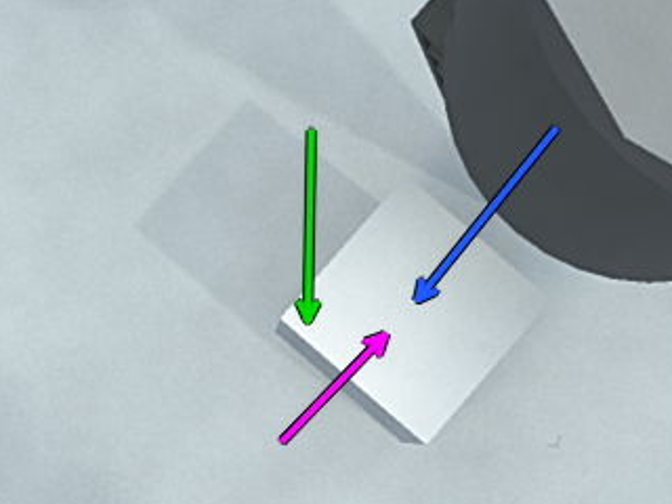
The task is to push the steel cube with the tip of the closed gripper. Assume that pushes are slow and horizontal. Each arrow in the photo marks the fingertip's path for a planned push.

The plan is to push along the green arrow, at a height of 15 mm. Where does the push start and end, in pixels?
From [311, 131] to [307, 319]

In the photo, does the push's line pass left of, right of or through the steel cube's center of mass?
Left of it

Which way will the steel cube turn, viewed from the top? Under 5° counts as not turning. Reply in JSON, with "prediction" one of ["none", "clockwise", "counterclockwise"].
{"prediction": "counterclockwise"}
